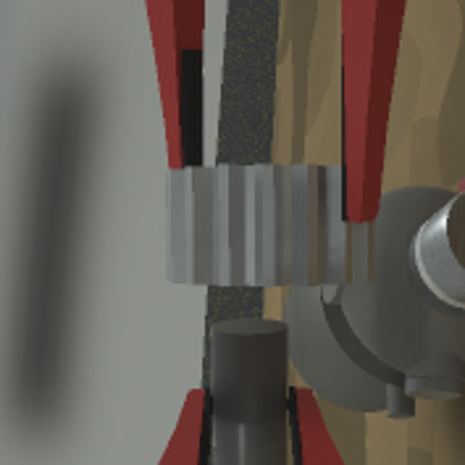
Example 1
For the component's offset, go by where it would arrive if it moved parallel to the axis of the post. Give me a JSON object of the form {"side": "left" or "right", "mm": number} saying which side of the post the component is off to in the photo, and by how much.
{"side": "right", "mm": 3.7}

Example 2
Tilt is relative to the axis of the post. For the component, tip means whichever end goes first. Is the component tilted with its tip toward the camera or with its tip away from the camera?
It's tilted 6° with its tip toward the camera.

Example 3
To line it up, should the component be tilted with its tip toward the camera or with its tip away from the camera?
Tilt it 6° with its tip away from the camera.

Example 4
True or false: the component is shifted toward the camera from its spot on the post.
False

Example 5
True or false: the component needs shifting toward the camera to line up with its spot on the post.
True
